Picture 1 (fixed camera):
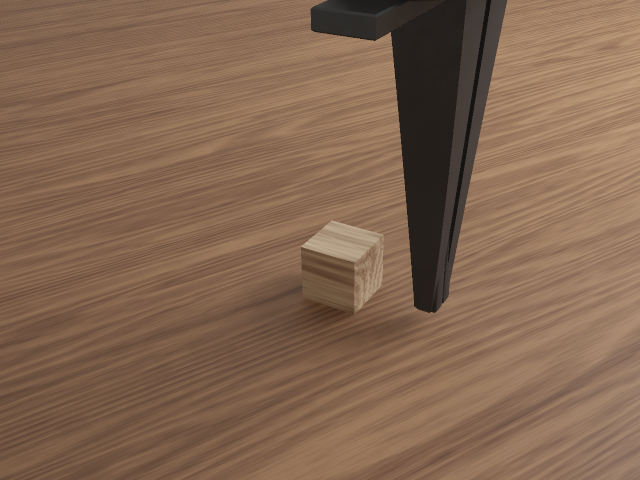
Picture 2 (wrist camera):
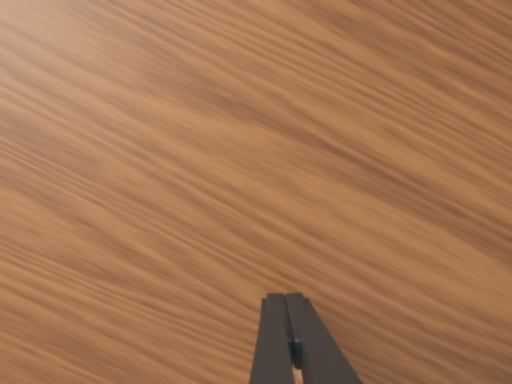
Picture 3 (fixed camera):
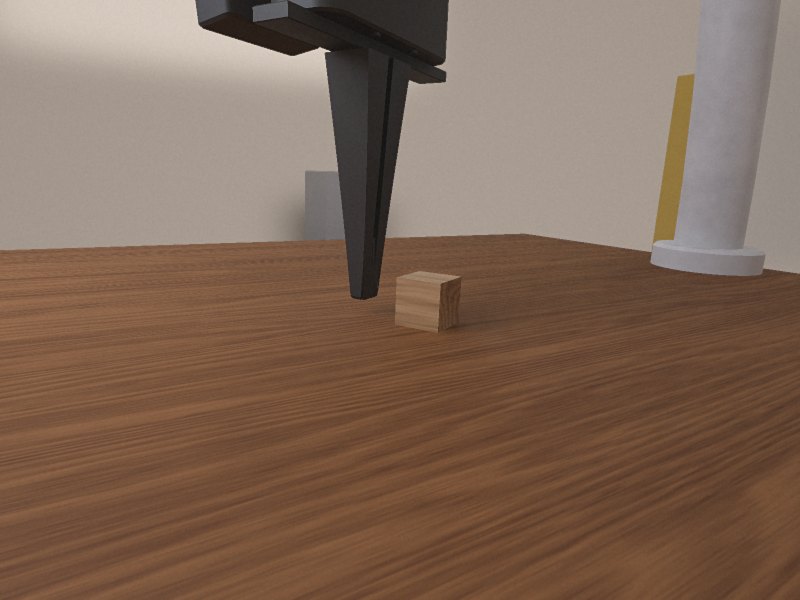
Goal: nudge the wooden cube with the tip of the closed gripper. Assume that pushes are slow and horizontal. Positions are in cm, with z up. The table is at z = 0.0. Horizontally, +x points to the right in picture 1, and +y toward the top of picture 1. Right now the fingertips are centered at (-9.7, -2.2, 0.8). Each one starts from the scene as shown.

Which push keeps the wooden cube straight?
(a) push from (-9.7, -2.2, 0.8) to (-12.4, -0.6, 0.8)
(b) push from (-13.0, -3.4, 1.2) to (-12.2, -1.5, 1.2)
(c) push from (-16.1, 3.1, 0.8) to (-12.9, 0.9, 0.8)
(a)

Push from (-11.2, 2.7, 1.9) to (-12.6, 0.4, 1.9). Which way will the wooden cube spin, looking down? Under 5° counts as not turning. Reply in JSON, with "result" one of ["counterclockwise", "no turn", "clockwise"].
{"result": "no turn"}

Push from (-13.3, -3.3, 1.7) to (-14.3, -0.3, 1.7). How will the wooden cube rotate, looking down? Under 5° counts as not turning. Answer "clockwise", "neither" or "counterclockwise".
clockwise

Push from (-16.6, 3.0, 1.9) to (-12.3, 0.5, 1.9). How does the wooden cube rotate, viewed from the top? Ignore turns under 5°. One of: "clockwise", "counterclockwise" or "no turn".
clockwise

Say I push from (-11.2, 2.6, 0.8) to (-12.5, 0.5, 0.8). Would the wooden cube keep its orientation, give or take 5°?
Yes.

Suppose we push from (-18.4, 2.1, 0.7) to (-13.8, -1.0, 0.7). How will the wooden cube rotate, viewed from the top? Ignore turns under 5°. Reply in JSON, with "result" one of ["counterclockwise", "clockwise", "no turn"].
{"result": "counterclockwise"}

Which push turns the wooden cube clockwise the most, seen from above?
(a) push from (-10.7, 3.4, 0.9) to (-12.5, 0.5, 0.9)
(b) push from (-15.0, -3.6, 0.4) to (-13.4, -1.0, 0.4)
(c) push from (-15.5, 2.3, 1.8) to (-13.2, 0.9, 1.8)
(c)

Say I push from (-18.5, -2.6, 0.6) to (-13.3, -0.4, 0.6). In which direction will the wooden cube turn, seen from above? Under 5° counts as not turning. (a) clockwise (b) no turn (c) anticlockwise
a
